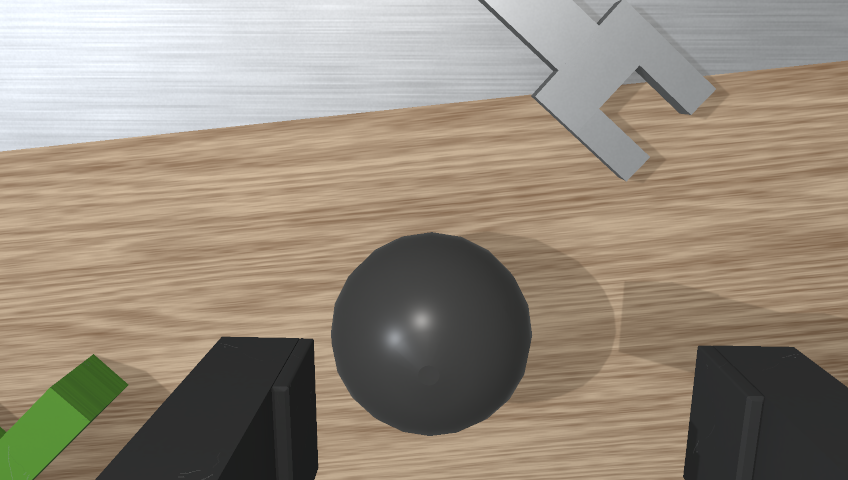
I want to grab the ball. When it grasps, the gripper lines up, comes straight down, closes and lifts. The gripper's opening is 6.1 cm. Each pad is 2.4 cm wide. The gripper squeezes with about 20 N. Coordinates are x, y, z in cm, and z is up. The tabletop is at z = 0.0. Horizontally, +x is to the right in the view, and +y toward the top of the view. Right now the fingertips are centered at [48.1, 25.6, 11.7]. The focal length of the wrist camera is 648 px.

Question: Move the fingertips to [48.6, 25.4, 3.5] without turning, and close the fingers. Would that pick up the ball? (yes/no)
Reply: no

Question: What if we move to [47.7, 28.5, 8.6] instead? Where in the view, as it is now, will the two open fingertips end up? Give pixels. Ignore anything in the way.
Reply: [320, 196] and [624, 200]

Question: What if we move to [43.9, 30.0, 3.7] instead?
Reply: [213, 113] and [436, 115]
